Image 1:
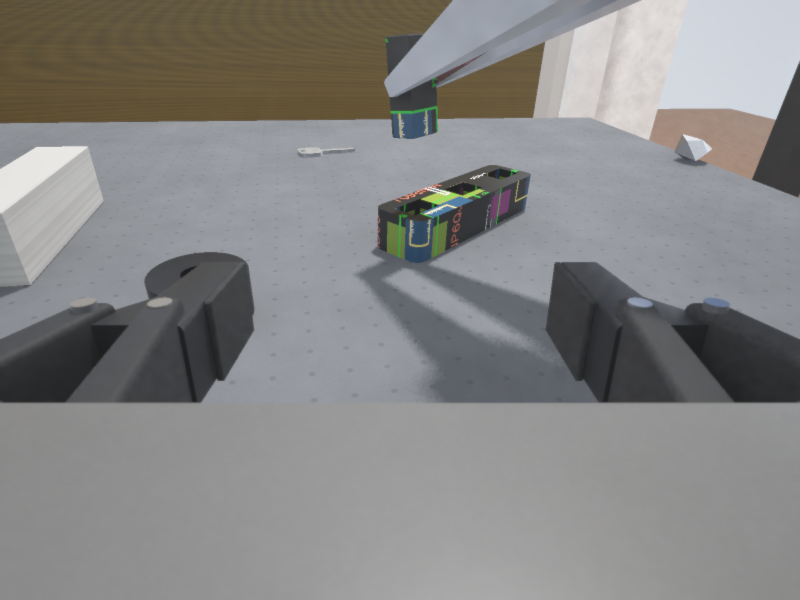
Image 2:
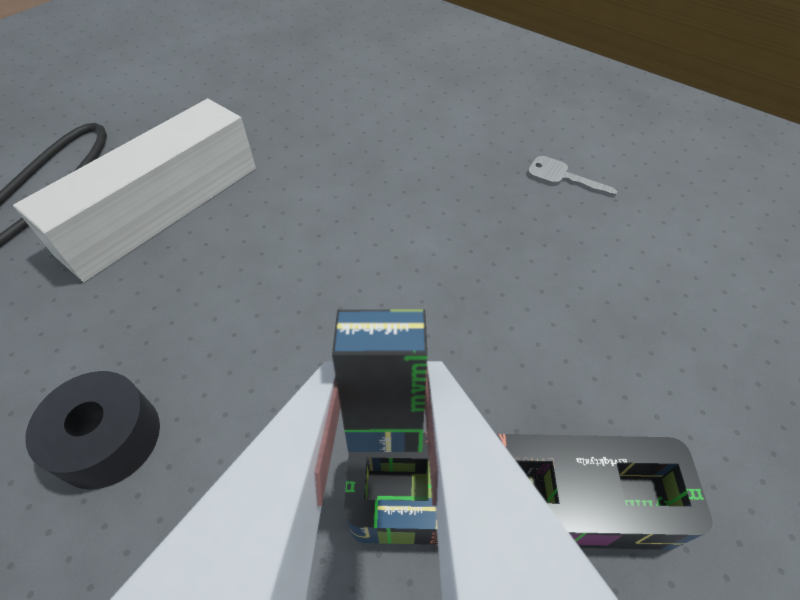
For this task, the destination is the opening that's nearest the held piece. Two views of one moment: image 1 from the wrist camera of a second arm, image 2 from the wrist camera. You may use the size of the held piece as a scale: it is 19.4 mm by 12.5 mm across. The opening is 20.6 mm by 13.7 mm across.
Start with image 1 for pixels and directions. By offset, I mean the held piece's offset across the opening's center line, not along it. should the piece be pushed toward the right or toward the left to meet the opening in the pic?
toward the right
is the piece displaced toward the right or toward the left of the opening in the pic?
toward the left
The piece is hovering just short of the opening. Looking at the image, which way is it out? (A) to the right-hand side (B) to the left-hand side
B
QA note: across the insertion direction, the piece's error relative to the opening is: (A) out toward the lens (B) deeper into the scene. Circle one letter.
A
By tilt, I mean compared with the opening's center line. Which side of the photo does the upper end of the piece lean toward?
The left.
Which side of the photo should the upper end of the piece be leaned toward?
The right.
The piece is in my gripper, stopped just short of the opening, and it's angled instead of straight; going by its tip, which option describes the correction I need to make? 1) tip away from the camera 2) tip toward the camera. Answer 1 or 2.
1
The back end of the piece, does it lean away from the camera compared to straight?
Yes
